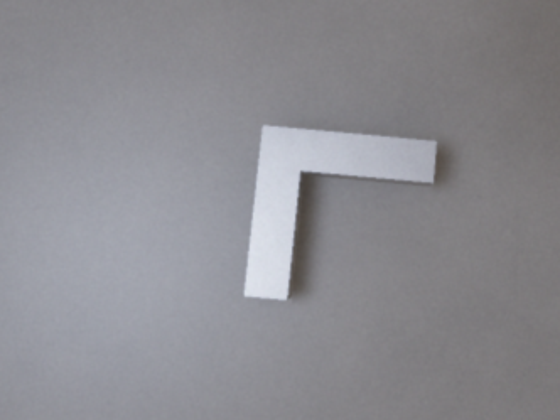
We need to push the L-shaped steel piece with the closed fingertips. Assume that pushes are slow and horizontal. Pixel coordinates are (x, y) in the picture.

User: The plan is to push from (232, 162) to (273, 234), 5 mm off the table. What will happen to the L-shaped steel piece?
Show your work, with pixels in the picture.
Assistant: In the picture, it goes mostly down.
The center of mass is at (317, 188).
The push's line passes left of the center of mass.
Pushing down, left of the center of mass, turns it counterclockwise.
Answer: It slides, and turns counterclockwise by about 15° (seen from above).
